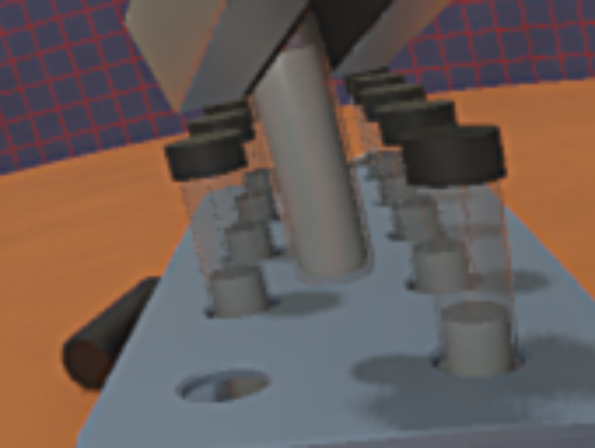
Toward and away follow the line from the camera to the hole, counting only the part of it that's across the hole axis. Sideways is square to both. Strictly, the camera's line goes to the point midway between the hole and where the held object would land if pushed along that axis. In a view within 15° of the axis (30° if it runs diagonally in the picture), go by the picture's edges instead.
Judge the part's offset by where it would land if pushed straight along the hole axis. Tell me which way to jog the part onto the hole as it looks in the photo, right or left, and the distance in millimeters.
Left, 16 millimeters
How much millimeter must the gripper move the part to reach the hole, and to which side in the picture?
16 mm to the left
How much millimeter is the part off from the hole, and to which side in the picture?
16 mm to the right
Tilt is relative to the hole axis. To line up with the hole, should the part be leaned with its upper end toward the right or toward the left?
Its upper end should be leaned toward the right.
